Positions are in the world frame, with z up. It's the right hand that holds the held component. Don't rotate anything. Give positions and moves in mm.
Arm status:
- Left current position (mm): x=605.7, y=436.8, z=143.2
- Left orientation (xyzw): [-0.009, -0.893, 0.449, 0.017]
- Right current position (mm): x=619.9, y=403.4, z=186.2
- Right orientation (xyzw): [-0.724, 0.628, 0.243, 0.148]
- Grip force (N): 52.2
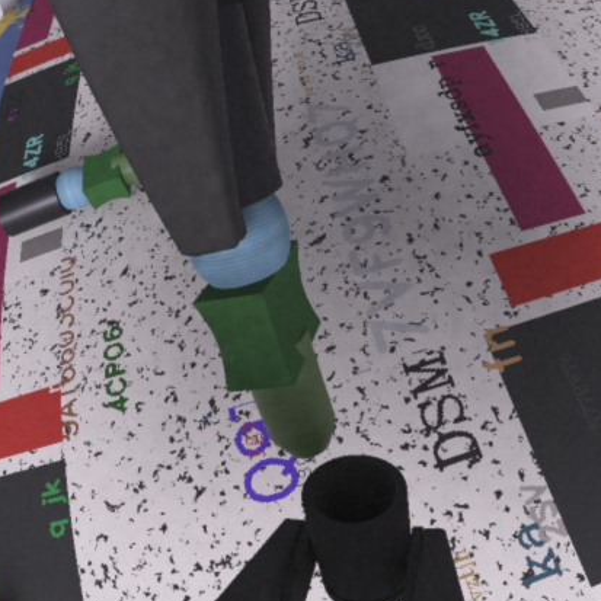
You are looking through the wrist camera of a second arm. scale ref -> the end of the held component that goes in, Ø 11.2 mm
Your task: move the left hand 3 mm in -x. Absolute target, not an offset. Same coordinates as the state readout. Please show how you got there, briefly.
Now at x=605.7, y=436.8, z=143.2
Move by x=-3.0, y=0.0, z=0.0
x: 605.7 - 3.0 = 602.7
y: 436.8 + 0.0 = 436.8
z: 143.2 + 0.0 = 143.2
Answer: x=602.7, y=436.8, z=143.2
